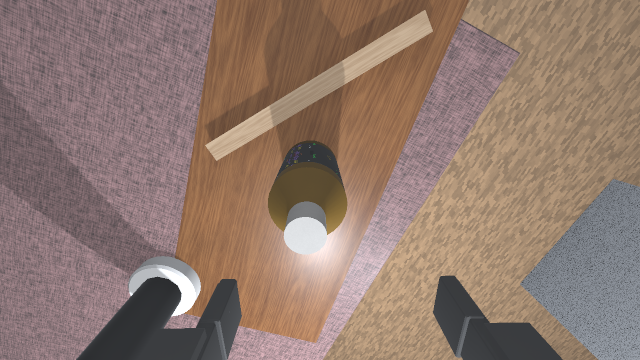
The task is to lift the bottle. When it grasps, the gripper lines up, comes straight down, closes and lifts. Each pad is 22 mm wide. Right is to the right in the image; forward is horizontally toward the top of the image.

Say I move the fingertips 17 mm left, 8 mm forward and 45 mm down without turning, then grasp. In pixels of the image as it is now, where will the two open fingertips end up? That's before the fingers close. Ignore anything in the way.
[232, 236] and [383, 234]

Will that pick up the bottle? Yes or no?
Yes

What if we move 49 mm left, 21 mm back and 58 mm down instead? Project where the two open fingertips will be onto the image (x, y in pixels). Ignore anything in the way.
[199, 260] and [332, 258]

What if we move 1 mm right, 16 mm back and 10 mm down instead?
[248, 305] and [424, 302]

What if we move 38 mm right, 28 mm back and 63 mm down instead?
[314, 263] and [442, 261]

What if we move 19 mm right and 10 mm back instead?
[278, 312] and [469, 309]
